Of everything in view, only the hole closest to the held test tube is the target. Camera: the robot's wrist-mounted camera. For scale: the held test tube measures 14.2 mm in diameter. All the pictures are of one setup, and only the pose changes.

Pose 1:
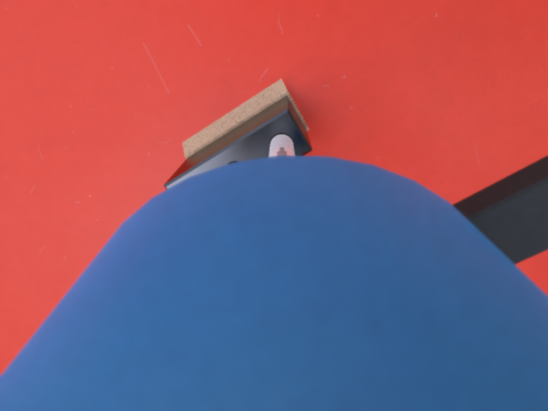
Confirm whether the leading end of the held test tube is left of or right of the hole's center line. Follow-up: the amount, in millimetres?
0 mm
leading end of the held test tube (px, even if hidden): [281, 145]
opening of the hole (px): [281, 145]
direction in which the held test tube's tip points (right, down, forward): [0.02, -0.41, 0.91]

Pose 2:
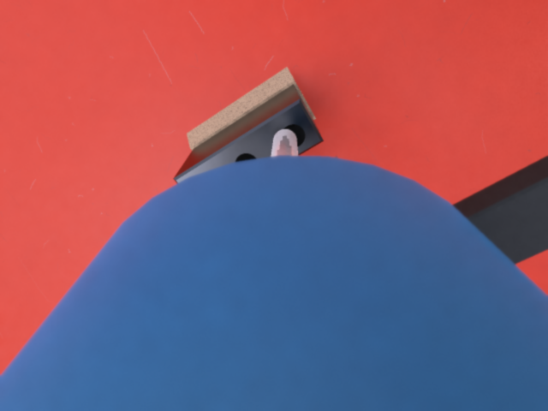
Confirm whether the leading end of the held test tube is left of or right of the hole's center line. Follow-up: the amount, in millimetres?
left, 5 mm
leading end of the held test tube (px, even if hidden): [285, 140]
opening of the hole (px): [293, 136]
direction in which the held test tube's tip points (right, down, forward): [0.04, -0.44, 0.90]

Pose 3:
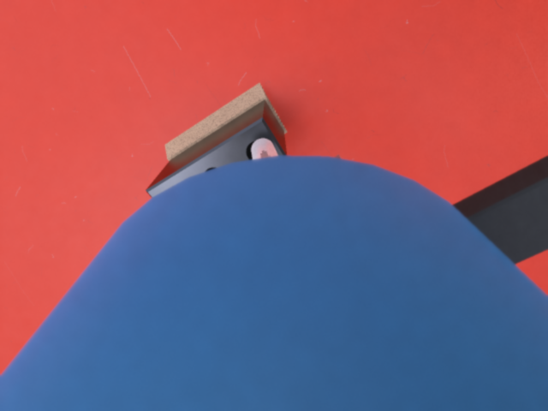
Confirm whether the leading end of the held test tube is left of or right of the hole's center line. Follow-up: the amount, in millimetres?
right, 3 mm
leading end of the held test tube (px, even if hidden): [262, 149]
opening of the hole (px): [257, 152]
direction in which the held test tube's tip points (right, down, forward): [-0.10, -0.39, 0.92]
